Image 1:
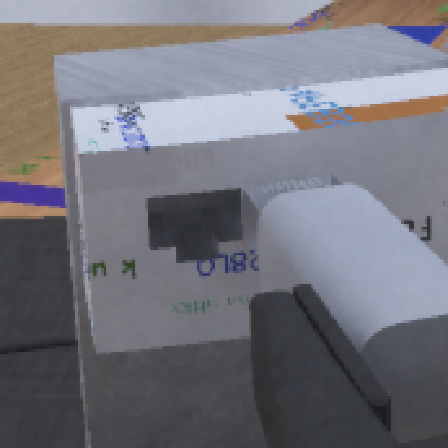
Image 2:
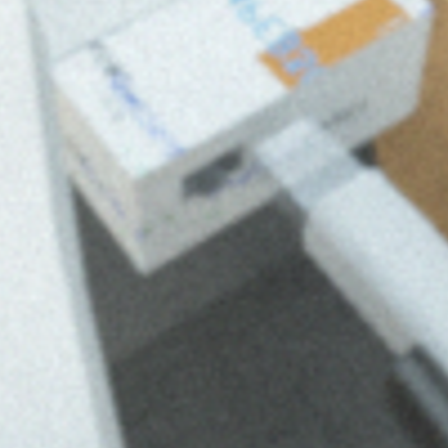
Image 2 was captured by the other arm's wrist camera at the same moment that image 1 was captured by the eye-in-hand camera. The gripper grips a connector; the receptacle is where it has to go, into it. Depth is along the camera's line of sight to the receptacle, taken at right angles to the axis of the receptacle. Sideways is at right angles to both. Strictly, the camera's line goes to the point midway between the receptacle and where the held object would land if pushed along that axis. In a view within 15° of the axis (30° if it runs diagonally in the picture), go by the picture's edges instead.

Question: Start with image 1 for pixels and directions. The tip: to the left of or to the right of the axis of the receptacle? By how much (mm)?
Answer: right, 10.9 mm
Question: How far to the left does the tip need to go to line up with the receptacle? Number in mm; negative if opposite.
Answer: +10.9
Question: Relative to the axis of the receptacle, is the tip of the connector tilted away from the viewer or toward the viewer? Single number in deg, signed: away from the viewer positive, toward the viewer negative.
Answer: 0
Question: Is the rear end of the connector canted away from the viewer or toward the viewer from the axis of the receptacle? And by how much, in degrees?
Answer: 0°
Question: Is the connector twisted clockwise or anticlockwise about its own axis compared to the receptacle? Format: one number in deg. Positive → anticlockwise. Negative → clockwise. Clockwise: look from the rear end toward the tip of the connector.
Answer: 0
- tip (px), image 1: (288, 204)
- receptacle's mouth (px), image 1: (195, 219)
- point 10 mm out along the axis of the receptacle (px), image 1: (207, 244)
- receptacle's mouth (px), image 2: (213, 172)
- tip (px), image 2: (280, 142)
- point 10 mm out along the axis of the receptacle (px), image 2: (250, 216)
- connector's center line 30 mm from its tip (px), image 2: (405, 279)
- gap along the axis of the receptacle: 2.1 mm
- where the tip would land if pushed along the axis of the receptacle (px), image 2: (272, 133)
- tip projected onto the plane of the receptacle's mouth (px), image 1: (284, 200)
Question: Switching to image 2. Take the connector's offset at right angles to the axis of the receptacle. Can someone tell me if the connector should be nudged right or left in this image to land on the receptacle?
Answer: It should be nudged left.
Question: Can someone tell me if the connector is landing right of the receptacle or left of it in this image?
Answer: It's landing right of it.
